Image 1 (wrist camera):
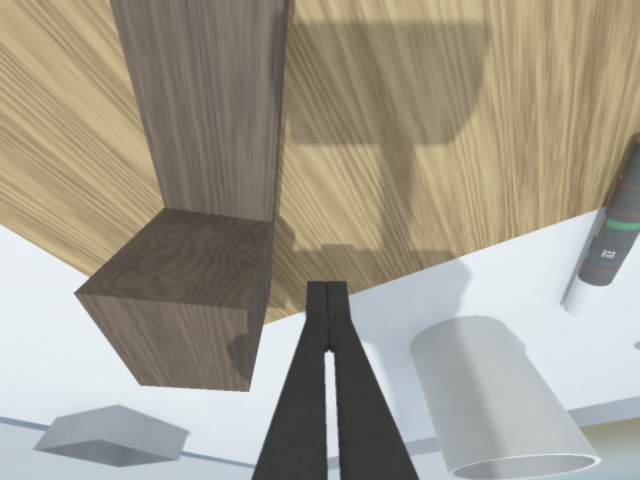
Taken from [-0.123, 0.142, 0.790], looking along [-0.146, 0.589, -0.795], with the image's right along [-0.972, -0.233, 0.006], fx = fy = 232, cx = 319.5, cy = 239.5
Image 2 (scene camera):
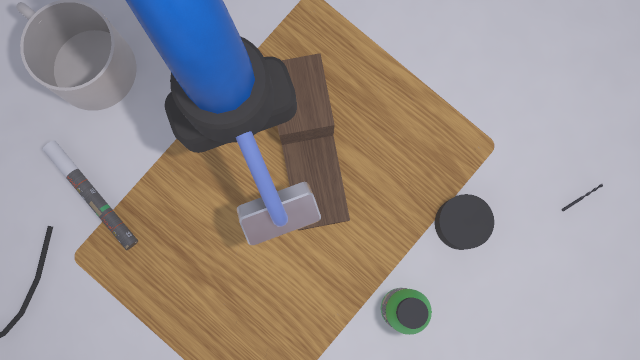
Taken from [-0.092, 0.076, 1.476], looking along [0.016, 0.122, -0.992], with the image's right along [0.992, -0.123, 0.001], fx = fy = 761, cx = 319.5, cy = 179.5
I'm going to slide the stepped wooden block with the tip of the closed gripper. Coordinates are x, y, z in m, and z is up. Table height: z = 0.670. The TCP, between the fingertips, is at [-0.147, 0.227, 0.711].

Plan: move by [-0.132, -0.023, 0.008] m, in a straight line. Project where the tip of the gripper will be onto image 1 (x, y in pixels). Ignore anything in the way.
[595, 306]

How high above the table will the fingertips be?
0.049 m

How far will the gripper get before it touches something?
All the way

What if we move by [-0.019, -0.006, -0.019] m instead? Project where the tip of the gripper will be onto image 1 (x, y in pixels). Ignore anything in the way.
[361, 257]

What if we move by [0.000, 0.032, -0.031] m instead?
[313, 281]

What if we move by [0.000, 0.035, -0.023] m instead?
[312, 294]

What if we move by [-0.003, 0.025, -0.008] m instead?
[321, 302]
